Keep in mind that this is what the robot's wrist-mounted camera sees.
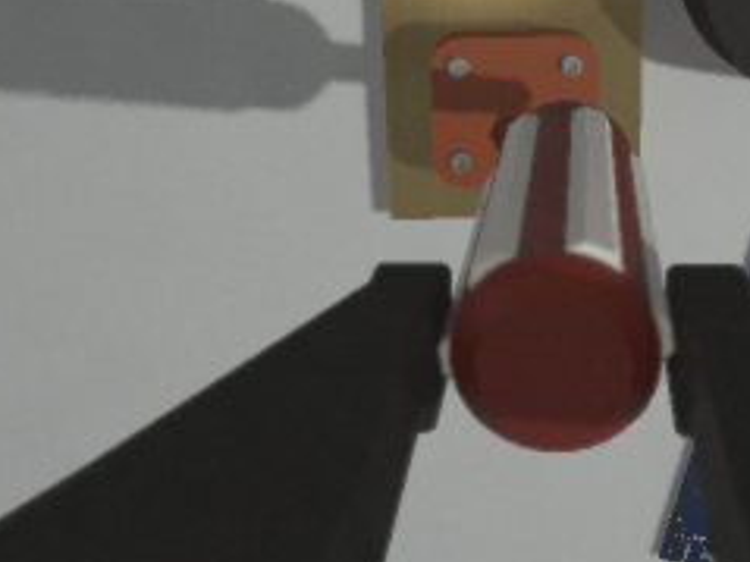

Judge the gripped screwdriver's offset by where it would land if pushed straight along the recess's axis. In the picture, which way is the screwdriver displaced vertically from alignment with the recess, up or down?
Up
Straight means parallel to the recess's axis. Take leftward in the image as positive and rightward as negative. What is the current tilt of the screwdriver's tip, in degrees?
-5°
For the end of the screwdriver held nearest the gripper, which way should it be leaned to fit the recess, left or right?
right
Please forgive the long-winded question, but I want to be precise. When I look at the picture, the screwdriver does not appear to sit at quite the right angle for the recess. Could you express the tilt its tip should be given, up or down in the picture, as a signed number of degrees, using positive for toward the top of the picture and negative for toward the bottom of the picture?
-2°
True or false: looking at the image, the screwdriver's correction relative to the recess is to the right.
False
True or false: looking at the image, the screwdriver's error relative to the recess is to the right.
True
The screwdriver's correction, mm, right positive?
-10.5 mm
